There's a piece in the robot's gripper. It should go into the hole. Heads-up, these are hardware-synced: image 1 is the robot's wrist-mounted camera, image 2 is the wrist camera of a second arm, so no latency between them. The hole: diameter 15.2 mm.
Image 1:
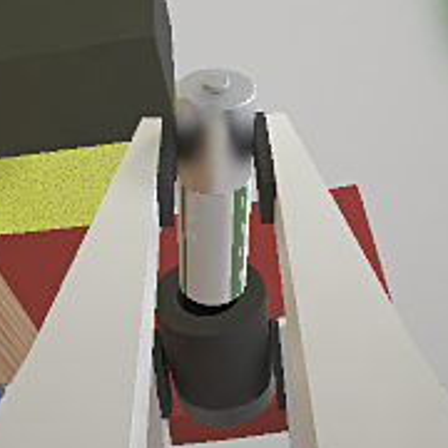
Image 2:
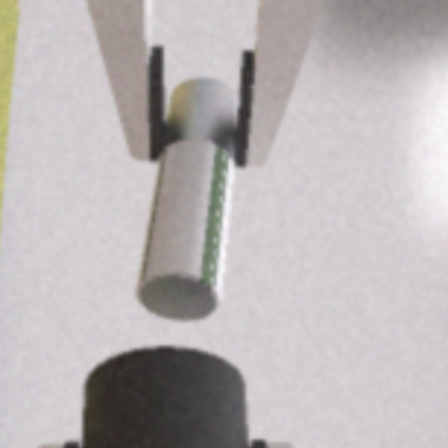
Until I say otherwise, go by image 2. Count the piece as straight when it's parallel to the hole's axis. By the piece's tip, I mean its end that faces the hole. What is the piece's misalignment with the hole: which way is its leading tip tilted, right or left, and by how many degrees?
Left, 7 degrees
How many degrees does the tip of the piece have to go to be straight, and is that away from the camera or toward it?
2°, toward the camera
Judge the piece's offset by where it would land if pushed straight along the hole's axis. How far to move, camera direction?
8.8 mm away from the camera.
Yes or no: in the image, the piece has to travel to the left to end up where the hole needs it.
Yes
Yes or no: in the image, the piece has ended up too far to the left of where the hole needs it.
No
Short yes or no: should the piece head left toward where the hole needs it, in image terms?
Yes
